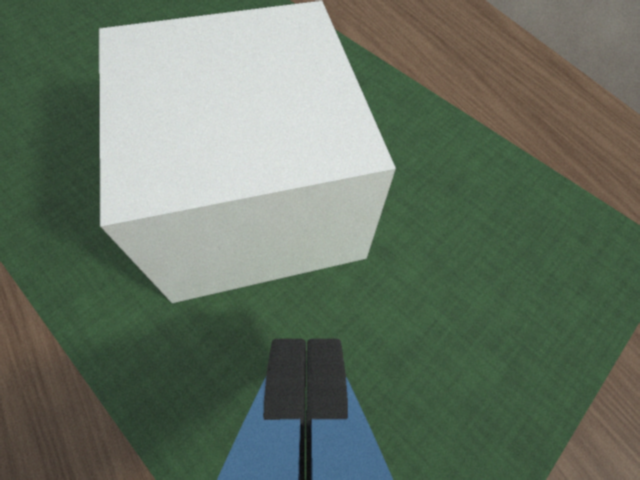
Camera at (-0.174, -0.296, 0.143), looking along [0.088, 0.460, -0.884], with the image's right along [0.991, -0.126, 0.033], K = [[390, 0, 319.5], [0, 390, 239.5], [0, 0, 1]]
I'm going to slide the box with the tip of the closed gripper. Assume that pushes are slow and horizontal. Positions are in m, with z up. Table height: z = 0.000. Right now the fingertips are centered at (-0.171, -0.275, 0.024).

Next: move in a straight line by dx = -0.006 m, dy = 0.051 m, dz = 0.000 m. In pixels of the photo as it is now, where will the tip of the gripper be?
(272, 220)

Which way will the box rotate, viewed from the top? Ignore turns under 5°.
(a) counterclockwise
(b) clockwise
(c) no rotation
c
